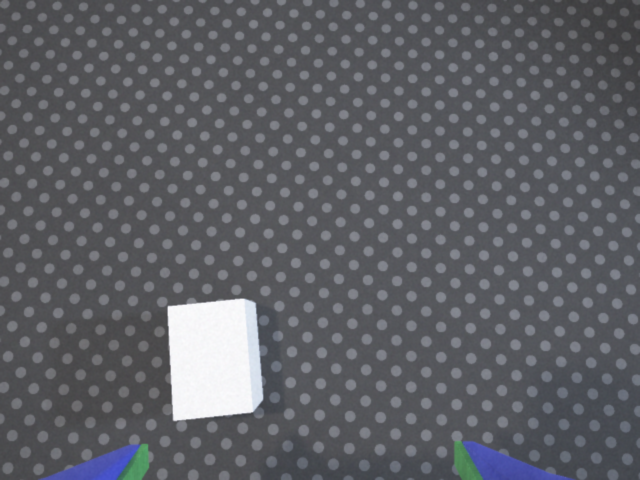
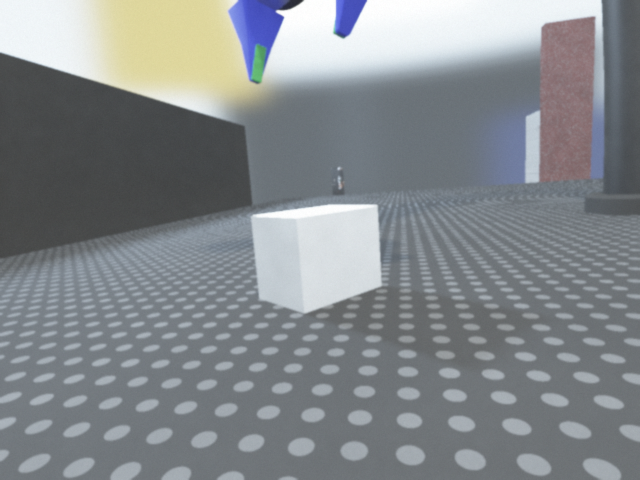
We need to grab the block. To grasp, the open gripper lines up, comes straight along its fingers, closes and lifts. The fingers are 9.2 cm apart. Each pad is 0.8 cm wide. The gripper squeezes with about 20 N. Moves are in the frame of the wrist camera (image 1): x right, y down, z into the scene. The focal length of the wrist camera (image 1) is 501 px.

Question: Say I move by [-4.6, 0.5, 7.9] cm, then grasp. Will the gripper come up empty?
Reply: Yes

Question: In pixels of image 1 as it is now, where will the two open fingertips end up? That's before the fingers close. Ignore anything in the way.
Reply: [106, 391] and [307, 389]

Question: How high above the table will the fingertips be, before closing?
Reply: 5.2 cm
